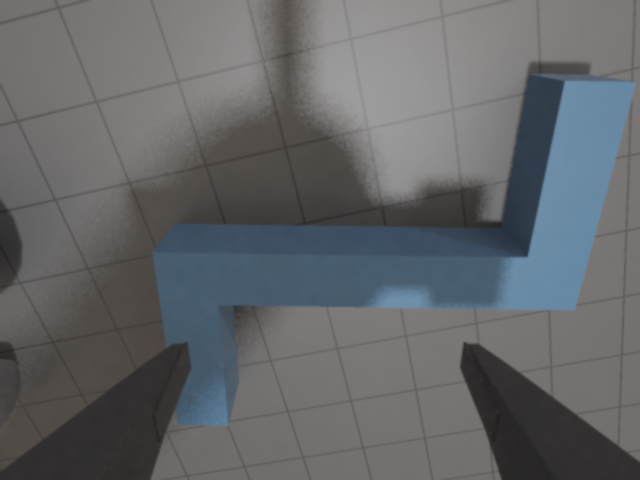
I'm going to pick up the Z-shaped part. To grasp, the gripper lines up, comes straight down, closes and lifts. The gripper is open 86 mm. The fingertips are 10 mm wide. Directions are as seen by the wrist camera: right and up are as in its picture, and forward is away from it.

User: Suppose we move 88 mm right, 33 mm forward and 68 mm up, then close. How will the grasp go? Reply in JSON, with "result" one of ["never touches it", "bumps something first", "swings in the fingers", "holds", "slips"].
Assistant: {"result": "holds"}
